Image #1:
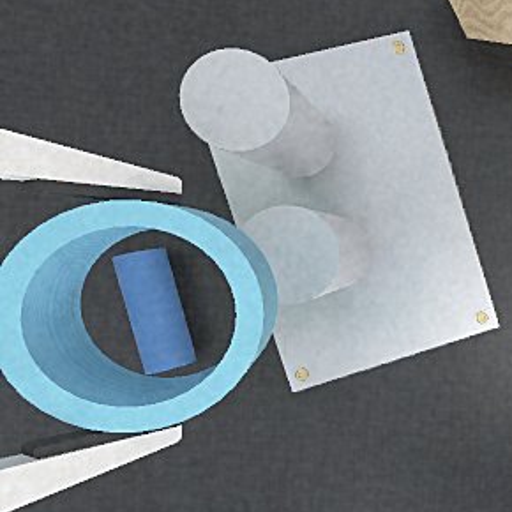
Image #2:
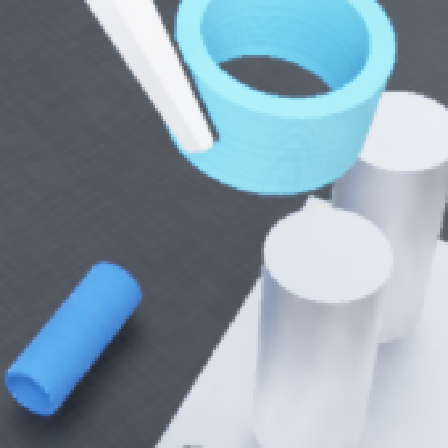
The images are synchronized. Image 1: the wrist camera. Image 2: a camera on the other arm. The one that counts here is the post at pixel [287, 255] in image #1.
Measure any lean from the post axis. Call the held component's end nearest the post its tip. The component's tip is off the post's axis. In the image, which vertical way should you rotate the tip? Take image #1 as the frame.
Down
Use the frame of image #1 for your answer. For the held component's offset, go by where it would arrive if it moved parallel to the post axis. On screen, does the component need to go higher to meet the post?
Yes
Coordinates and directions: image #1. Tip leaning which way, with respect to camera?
Away from the camera.
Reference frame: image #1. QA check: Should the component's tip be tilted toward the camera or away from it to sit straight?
The tip should be tilted 9° toward the camera.
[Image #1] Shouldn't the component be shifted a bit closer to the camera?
Yes
